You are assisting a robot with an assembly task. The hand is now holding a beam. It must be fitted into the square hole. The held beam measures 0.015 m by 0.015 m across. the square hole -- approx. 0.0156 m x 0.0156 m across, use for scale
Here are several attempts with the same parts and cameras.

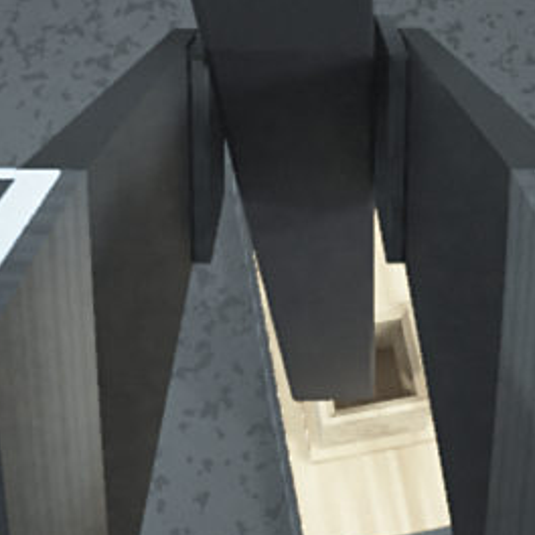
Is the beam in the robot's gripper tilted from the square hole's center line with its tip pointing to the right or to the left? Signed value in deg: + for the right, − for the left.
3

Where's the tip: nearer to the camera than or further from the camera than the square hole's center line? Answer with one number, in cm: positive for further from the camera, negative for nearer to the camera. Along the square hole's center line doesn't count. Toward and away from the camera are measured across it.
-0.16
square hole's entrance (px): (368, 361)
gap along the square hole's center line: 0.27 cm

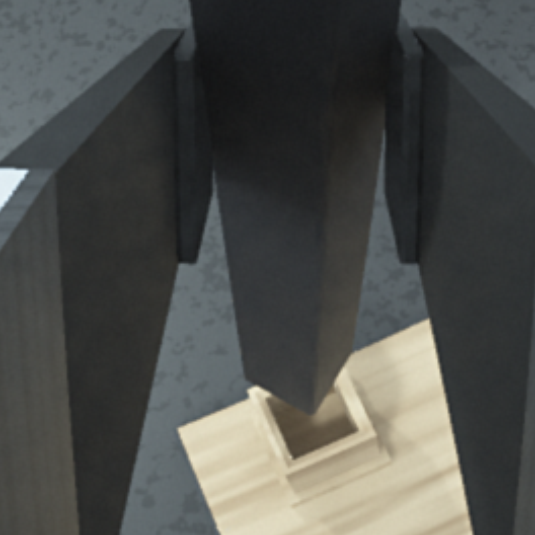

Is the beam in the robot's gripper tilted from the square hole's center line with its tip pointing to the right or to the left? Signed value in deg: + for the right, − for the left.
-5

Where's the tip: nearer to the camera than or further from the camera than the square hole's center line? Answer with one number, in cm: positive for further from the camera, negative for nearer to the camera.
-0.15
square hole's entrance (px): (311, 412)
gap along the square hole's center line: 4.03 cm

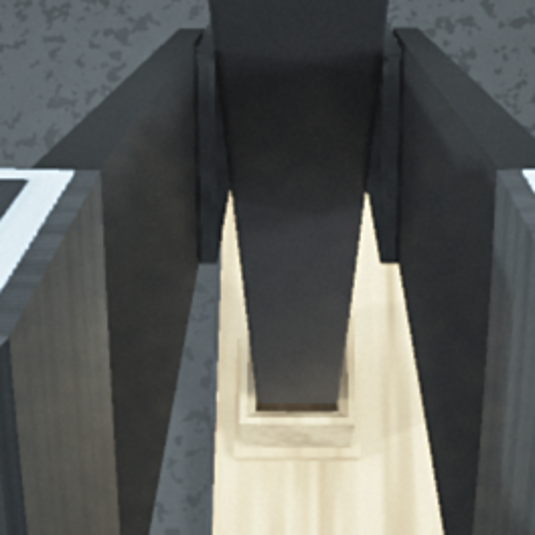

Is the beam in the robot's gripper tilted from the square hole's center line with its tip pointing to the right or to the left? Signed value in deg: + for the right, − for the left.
0

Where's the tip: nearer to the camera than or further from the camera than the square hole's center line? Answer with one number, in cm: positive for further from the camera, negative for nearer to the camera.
0.00
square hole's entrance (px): (297, 369)
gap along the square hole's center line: 0.42 cm

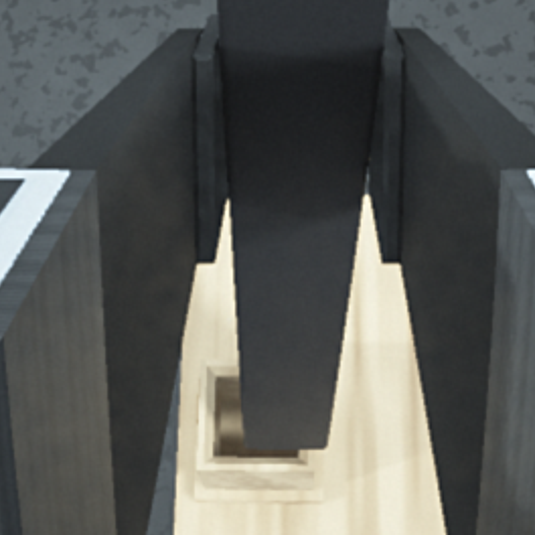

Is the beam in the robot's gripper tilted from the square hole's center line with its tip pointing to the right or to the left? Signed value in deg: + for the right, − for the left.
-1

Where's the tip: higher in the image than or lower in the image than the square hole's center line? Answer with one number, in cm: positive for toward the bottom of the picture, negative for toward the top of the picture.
-0.02
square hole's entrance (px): (256, 414)

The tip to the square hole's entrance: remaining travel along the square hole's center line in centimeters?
Hard to tell from nearly end-on: about 0.00 to 1.50 cm. A look from the side would help.

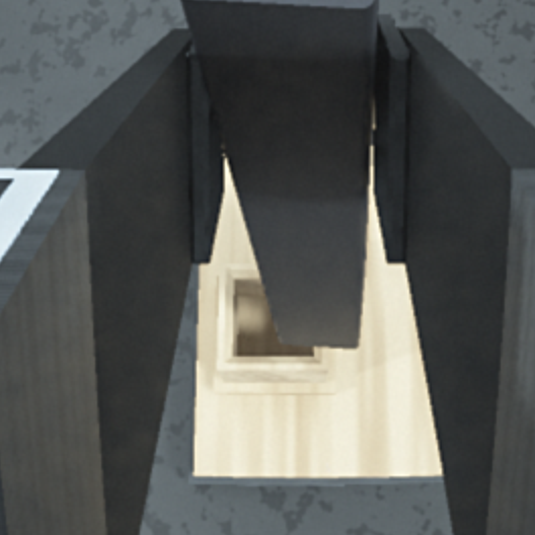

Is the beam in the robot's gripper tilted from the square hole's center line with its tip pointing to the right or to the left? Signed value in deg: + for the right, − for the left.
2
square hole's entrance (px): (273, 316)

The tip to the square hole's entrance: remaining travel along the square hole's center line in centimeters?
Hard to tell from nearly end-on: about 0.00 to 2.10 cm. A look from the side would help.

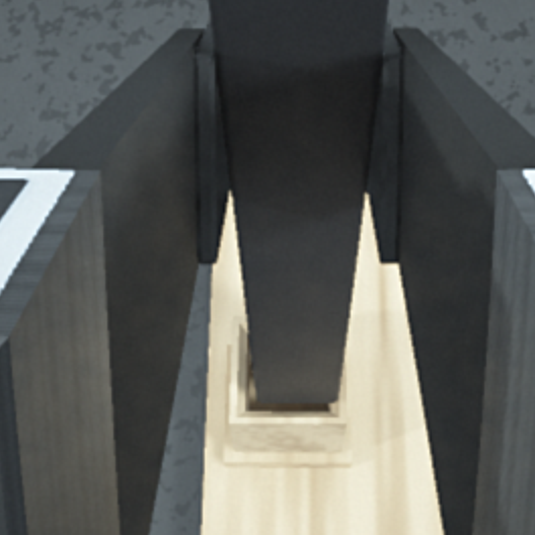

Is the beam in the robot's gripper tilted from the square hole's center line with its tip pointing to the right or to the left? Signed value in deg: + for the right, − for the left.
0

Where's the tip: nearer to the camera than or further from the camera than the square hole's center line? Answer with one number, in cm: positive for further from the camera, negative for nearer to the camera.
0.07
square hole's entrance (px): (288, 369)
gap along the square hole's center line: 0.13 cm

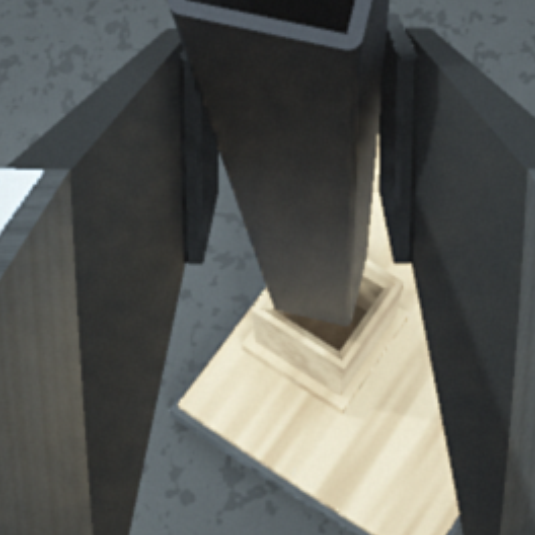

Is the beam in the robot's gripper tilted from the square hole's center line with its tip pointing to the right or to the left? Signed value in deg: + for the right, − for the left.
2

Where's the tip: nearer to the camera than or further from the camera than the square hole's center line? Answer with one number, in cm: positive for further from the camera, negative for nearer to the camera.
0.10
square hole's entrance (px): (328, 296)
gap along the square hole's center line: 0.64 cm
